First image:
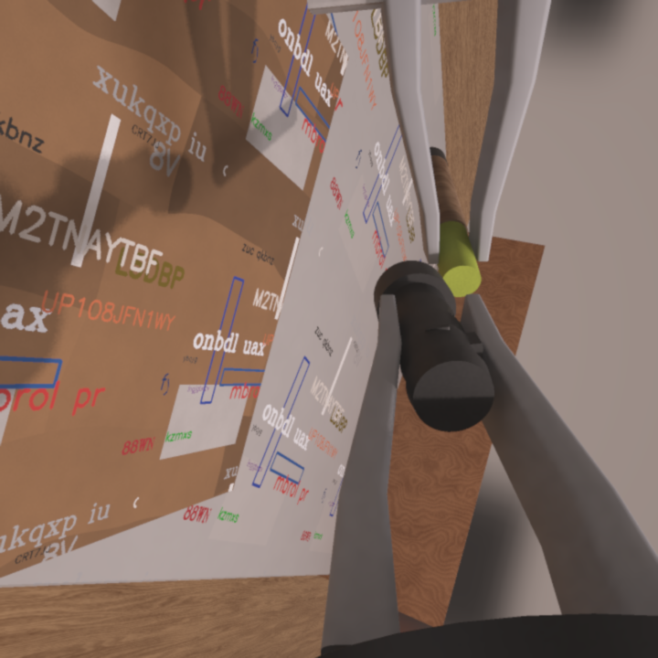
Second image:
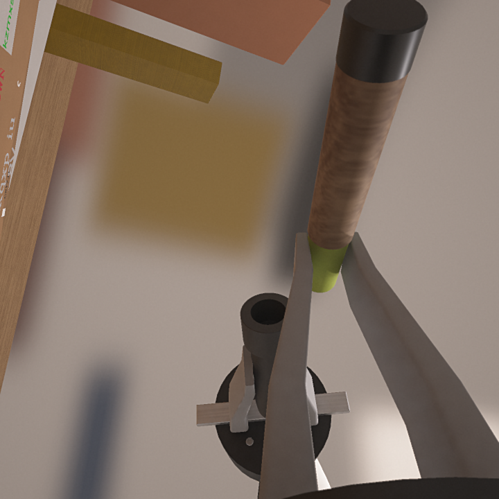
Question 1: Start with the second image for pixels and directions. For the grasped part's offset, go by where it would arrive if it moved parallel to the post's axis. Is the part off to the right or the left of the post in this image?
The left
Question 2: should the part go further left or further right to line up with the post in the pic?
further right
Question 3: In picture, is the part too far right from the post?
No
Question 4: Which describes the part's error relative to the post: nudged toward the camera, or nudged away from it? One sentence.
It's nudged toward the camera.
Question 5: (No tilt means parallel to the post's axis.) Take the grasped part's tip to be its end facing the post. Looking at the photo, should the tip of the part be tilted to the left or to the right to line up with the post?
To the right.
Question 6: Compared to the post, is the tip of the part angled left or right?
Left.
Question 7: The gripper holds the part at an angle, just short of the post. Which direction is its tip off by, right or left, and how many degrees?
Left, 7 degrees
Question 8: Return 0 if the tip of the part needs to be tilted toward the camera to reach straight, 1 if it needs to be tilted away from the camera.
0
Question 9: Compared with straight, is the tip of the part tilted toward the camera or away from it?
The tip is tilted 19° away from the camera.
